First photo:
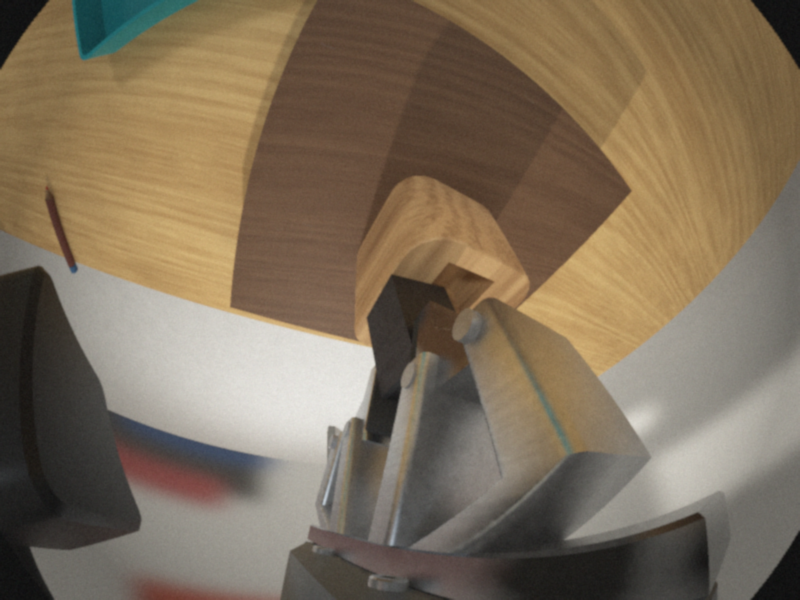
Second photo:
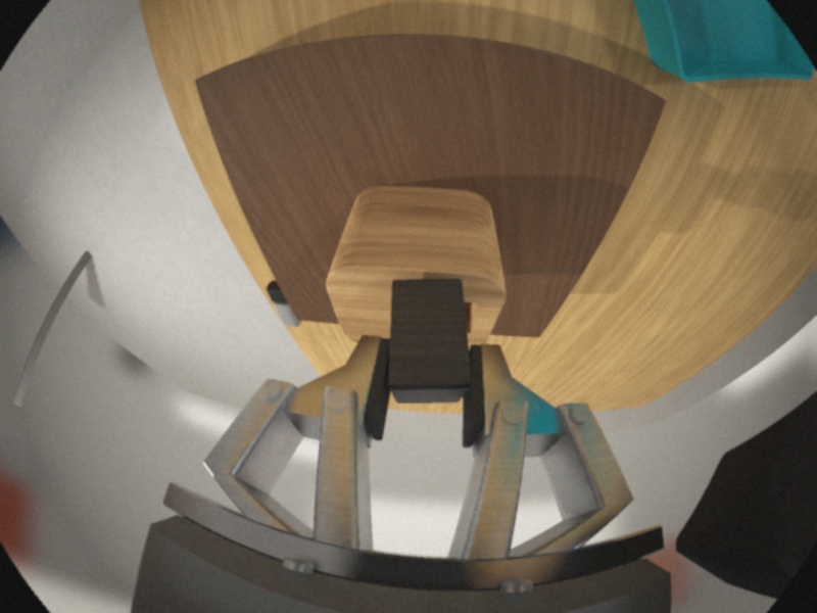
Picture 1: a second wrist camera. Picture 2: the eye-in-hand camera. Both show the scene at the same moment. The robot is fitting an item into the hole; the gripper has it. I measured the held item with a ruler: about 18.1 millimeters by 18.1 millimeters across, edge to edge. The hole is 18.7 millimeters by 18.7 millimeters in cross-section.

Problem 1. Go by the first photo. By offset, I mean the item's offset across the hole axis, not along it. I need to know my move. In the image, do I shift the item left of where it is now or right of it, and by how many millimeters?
Right of it, 16.1 mm

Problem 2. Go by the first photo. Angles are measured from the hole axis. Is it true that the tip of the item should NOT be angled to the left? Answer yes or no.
yes

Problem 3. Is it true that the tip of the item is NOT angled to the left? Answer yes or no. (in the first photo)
no

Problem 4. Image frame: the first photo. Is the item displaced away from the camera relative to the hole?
No

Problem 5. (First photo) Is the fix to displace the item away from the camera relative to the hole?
Yes

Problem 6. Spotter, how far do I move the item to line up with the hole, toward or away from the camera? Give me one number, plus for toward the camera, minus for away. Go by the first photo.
-3.8 mm
